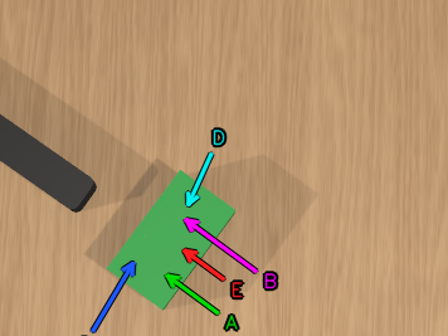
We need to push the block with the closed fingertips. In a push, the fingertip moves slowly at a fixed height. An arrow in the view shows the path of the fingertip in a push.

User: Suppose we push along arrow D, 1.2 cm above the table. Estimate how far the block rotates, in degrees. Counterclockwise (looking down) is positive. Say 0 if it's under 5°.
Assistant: 0
